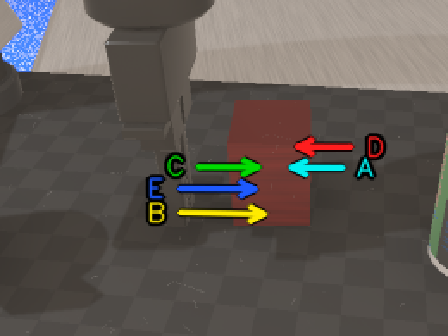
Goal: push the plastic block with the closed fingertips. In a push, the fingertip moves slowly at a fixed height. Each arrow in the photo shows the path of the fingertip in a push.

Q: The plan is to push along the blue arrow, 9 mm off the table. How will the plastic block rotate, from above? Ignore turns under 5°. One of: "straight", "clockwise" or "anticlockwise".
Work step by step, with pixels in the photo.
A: The push goes from (180, 188) to (254, 189).
In the photo, it goes mostly right.
The center of mass is at (272, 162). Projected to the push's height, it's at (272, 188).
The push's line passes through the center of mass.
Pushing right, through the center of mass, slides it with almost no turn.
Answer: straight
